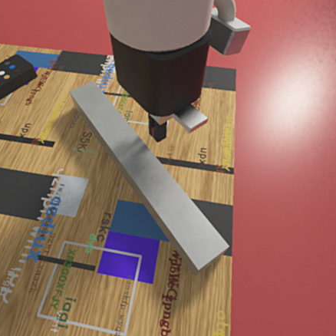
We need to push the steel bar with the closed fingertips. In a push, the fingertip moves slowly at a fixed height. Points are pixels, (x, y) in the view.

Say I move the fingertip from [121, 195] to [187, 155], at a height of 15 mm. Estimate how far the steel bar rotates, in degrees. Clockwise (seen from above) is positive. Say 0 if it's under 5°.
-32
